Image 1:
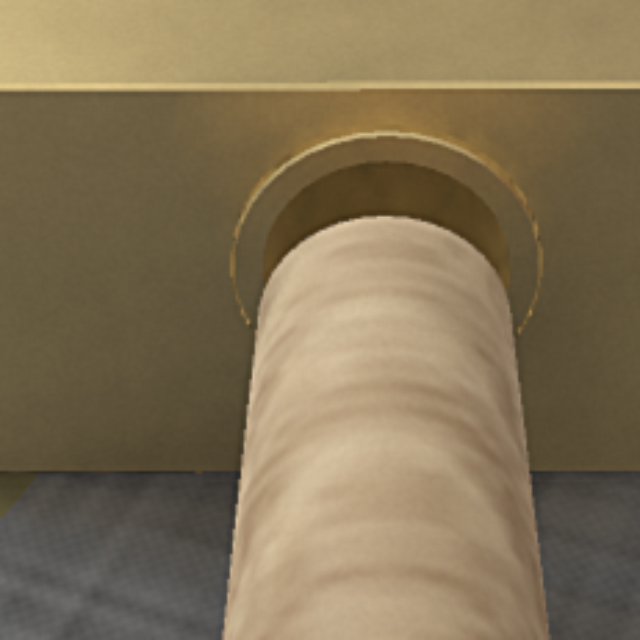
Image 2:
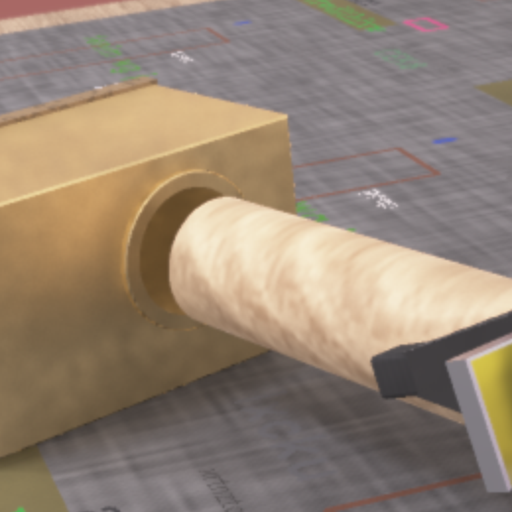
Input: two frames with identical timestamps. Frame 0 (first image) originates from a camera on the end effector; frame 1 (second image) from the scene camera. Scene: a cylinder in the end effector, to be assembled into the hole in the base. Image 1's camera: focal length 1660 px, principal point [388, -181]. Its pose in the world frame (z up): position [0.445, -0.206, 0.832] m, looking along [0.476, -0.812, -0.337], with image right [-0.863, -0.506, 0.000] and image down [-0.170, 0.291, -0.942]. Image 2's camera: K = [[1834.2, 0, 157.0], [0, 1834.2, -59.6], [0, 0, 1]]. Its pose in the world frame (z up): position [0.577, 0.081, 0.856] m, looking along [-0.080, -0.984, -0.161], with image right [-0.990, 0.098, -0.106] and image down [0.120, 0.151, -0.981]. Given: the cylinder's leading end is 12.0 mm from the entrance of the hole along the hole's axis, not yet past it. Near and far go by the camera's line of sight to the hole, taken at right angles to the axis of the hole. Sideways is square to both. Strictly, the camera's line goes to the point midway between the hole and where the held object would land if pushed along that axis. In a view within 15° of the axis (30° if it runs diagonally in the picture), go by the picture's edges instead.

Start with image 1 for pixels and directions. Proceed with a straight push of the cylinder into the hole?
Yes. It's lined up and straight, so push it straight in.
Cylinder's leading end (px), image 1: [384, 325]
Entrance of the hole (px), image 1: [386, 269]
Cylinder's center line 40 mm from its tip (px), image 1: [385, 566]
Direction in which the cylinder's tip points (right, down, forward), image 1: [-0.01, -0.34, 0.94]
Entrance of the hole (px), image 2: [192, 250]
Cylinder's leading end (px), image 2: [220, 260]
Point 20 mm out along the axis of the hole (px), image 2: [240, 267]
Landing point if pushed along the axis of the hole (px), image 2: [191, 250]
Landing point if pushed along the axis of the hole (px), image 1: [384, 268]
